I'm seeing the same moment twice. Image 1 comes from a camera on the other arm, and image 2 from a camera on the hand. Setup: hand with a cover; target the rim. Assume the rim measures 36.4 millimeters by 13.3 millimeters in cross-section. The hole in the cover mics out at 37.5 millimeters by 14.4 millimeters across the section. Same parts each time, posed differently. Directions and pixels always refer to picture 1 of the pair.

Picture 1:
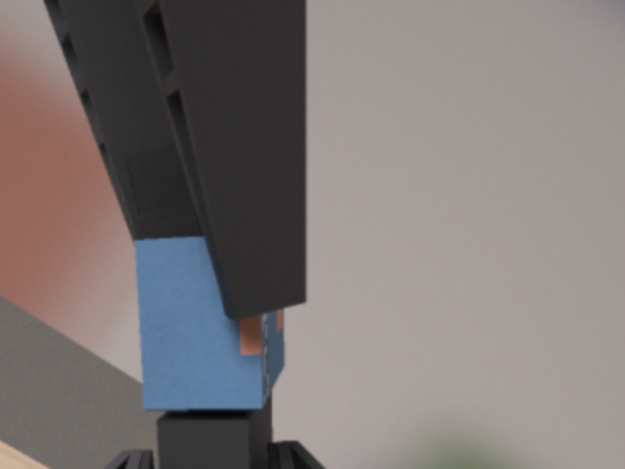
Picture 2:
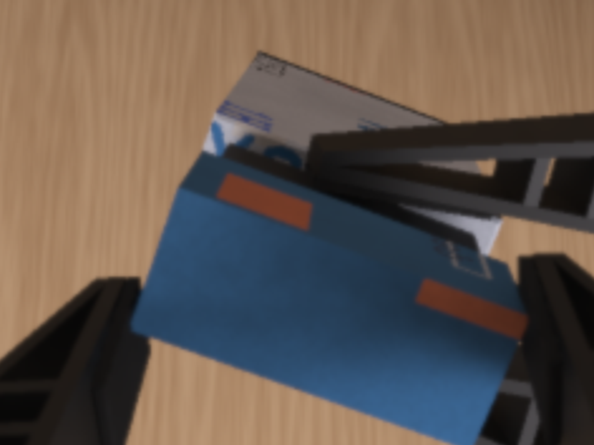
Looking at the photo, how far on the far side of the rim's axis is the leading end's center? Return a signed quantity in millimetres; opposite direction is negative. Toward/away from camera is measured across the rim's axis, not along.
0.1
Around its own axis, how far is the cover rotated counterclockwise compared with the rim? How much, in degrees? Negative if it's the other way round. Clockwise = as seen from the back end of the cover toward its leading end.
0
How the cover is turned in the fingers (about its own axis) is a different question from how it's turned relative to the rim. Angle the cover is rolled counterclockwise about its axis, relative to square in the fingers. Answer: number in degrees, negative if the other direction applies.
-24
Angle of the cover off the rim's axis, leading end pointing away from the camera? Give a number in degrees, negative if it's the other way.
0
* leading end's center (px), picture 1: [223, 386]

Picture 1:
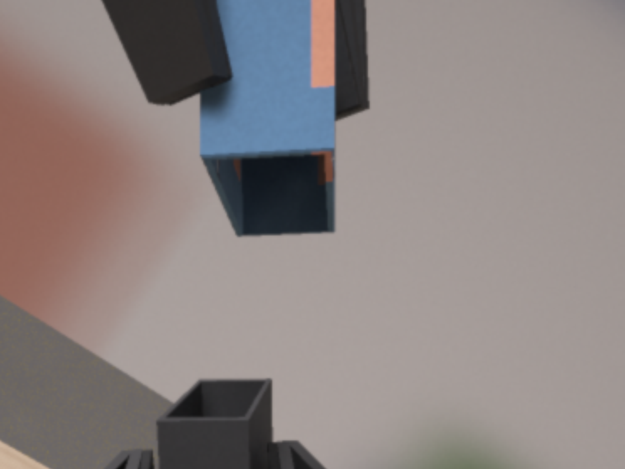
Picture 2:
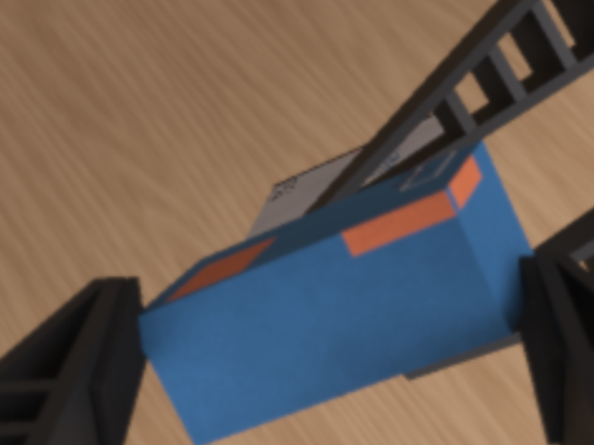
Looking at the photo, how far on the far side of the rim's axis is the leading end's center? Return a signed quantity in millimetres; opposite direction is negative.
-4.7
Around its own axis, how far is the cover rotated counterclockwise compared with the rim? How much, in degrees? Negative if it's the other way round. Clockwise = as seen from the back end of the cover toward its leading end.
1
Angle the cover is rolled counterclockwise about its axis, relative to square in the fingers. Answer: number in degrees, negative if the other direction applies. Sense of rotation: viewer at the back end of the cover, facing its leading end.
23
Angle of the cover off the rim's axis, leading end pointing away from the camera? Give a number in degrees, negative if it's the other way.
-15
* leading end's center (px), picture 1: [277, 200]
